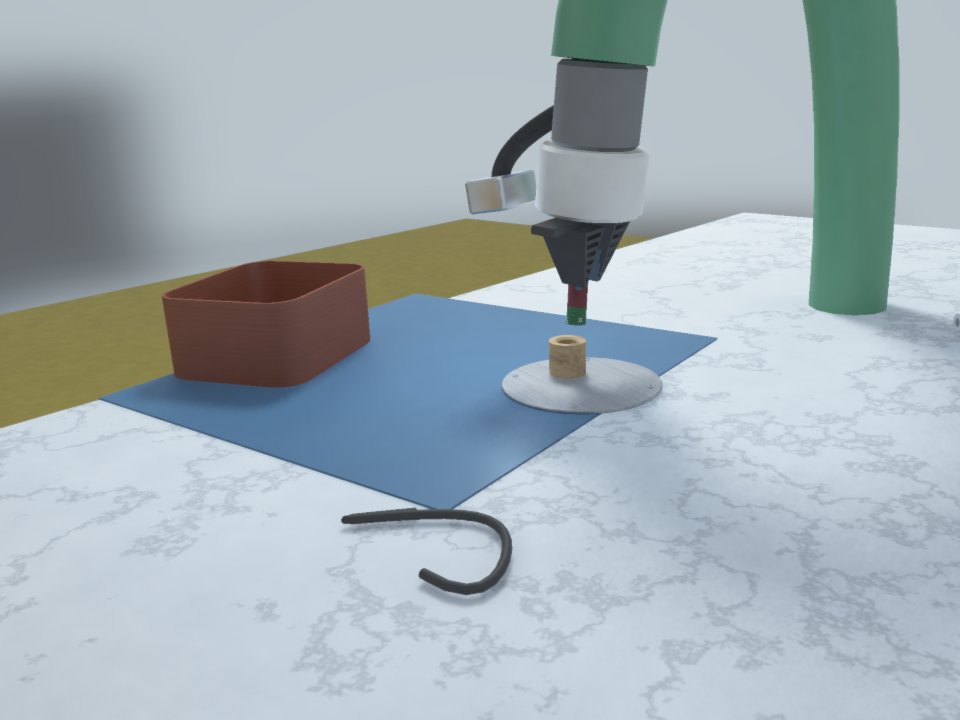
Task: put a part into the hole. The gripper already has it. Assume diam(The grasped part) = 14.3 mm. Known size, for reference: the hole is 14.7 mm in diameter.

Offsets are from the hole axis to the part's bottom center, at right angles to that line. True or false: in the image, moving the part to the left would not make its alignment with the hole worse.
True
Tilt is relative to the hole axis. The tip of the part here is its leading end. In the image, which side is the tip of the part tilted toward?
Left
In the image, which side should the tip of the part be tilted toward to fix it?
Right
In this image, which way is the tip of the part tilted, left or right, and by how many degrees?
Left, 4 degrees
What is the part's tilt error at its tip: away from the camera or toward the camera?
The tip is off by 8° toward the camera.
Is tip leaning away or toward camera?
toward
